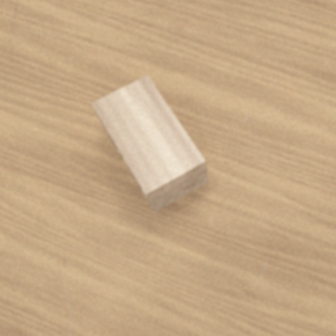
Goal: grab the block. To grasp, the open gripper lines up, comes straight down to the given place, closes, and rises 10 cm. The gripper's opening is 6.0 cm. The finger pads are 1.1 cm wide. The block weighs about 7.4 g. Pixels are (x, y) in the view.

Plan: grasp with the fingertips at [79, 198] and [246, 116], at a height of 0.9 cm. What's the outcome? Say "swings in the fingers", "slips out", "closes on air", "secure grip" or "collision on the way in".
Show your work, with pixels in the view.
Way in: clear.
The fingers overlap it by 0.7 cm from their tips.
Width at the pads: 2.0 cm
Once gripped, the pads press on it head-on.
Weight: about 7.4 g
Center of mass: [150, 143], 0.7 cm horizontally from the middle of where it's gripped
The pads can hold that.
Answer: secure grip
